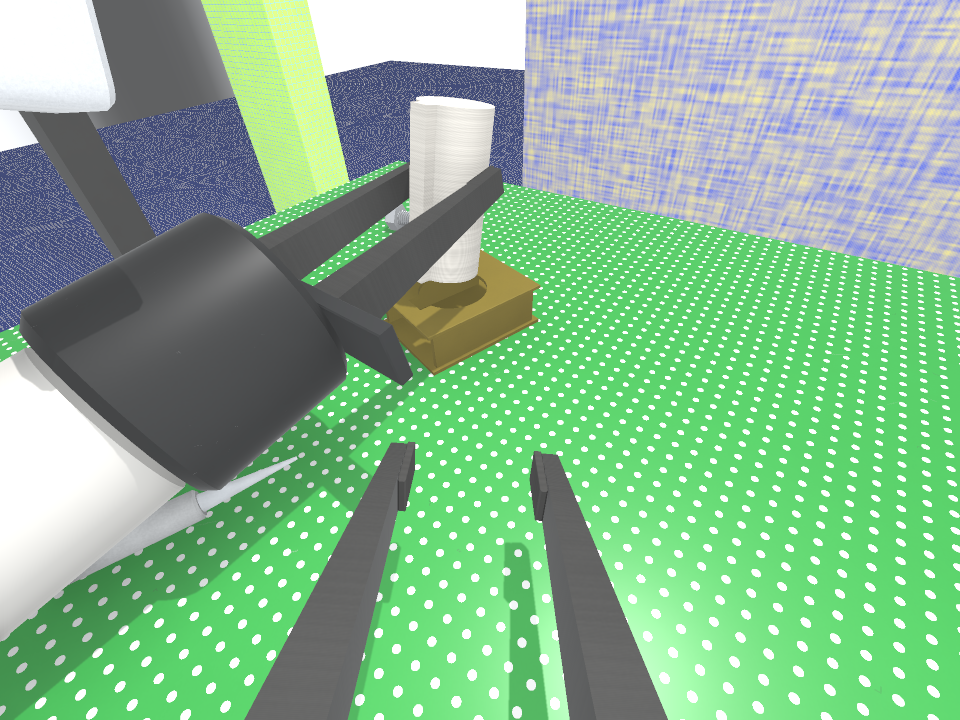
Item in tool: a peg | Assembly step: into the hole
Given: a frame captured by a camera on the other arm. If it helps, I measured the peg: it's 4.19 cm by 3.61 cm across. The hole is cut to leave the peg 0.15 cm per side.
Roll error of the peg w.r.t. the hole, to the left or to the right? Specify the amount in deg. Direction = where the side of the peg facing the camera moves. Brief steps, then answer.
Across its leading end, its midline runs from (423, 258) to (470, 279)
Matched to the hole, that would run from (428, 256) to (464, 281)
So it's rolled about 14° to the right
Final answer: right, 14°
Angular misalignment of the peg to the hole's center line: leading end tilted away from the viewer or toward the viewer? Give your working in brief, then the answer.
If it were straight, the peg would be seen about 60° from end-on
It's seen about 66° from end-on
Its rear end leans 66 - 60 = 6° away from the viewer, so its leading end points toward the viewer
Final answer: toward
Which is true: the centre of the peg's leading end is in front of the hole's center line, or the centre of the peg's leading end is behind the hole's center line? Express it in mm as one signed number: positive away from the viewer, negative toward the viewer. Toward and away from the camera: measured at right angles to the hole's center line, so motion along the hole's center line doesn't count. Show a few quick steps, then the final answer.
Leading end at (445, 268), hole at (452, 288)
Gap along the axis ≈ 10.5 mm
Pushed straight in, it lands at (447, 284)
Its miss has a component of 4.4 px away from the viewer
Scale that way ≈ 0.94 px/mm
Offset = 4.4 / 0.94 = 4.7 mm
Final answer: 4.7
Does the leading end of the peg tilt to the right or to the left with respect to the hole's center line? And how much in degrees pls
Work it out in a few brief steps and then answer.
Leading end at (445, 268)
50 mm back along its center line: (451, 175)
If it were straight, that would be at (436, 177)
The difference has a component of 15.5 px to the right
At about 2.04 px/mm, that's 15.5 / 2.04 = 7.6 mm
Its rear end leans asin(7.6 / 50) = 9° that way, so its leading end points to the left
Final answer: left, 9°
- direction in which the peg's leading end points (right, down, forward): [-0.10, 0.81, 0.58]
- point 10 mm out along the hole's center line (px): (451, 273)
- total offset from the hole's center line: 5.5 mm
